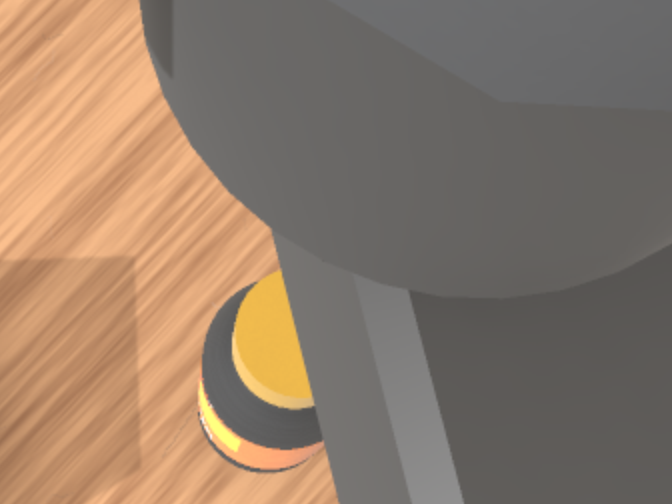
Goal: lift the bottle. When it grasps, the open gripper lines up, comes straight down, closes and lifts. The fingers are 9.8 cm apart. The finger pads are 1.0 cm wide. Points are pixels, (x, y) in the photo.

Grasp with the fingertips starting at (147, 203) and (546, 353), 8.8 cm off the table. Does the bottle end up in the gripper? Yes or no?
No
